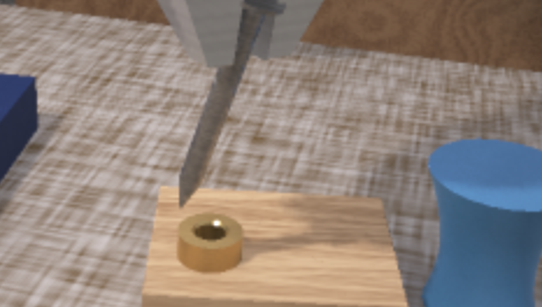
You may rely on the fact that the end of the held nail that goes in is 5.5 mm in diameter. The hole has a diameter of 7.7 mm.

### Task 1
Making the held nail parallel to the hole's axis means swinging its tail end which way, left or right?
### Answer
Left
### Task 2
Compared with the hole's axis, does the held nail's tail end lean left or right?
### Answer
Right
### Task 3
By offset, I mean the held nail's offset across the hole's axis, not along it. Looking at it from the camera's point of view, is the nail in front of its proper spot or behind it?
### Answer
front
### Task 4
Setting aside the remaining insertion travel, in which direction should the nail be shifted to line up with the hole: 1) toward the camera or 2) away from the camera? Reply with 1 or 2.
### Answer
2
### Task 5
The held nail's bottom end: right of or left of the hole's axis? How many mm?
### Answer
Left, 7.4 mm
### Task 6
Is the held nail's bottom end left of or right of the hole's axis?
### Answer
Left
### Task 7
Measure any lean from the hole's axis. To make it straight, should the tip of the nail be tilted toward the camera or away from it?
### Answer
The tip should be tilted 6° toward the camera.
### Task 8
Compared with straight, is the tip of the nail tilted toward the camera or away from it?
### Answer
The tip is tilted 6° away from the camera.
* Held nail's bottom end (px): (180, 207)
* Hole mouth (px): (210, 230)
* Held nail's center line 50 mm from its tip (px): (248, 22)
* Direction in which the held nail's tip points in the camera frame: [-0.29, 0.81, 0.51]
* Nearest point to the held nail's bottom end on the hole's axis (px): (212, 192)
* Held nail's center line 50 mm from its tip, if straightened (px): (186, 2)
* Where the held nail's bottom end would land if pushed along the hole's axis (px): (179, 245)
